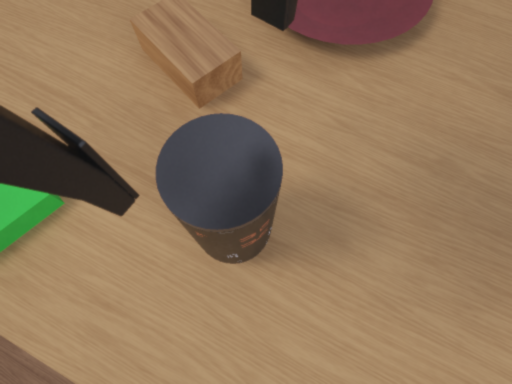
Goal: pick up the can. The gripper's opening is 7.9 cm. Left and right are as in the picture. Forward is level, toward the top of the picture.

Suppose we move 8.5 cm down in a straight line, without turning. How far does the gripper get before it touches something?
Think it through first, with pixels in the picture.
Path of the gripper's tip: (202, 94) to (224, 186)
Height above the table: 18.1 cm to 9.6 cm
Nothing is in the way.
Answer: All the way
